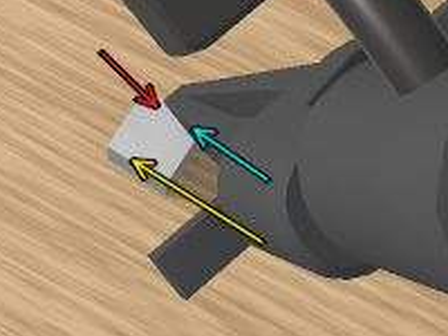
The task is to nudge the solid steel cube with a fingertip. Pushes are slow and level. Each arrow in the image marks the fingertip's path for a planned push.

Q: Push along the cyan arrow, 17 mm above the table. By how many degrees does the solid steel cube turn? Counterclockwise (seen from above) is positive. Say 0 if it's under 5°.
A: 28
